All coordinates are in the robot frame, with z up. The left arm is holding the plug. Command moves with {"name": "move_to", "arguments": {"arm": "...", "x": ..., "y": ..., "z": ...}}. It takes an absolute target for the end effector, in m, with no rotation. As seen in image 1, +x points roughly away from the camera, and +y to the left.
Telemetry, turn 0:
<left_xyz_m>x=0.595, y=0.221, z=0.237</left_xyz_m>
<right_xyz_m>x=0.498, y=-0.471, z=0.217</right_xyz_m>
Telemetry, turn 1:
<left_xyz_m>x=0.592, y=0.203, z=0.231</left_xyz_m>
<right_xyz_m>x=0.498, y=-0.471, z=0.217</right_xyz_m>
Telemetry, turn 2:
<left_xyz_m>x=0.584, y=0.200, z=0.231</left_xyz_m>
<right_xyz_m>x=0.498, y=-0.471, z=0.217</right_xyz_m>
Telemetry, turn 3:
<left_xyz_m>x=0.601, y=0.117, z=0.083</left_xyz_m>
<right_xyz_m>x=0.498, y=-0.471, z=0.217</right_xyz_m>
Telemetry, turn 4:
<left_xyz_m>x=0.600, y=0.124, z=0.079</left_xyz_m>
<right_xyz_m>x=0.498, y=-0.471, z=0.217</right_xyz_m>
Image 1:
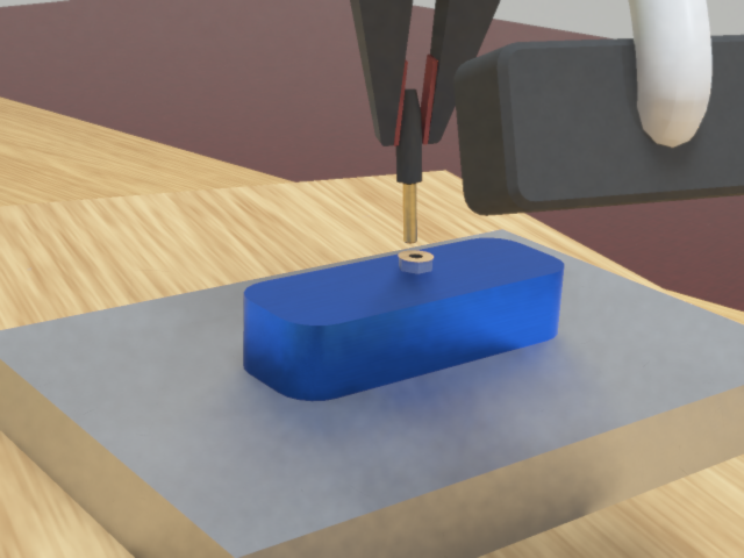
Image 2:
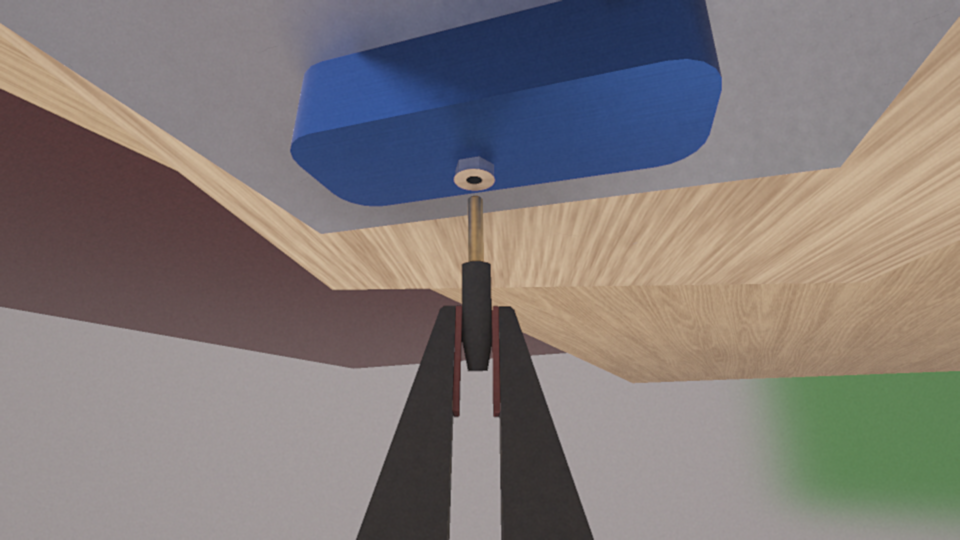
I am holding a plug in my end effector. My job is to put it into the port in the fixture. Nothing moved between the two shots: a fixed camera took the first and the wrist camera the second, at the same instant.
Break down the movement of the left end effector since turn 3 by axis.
x=-0.001, y=0.007, z=-0.004
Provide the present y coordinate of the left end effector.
0.124
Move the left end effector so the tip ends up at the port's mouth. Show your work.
Now at x=0.600, y=0.124, z=0.079
Move by x=-0.004, y=-0.001, z=-0.003
x: 0.600 - 0.004 = 0.596
y: 0.124 - 0.001 = 0.123
z: 0.079 - 0.003 = 0.076
Answer: {"name": "move_to", "arguments": {"arm": "left", "x": 0.596, "y": 0.123, "z": 0.076}}
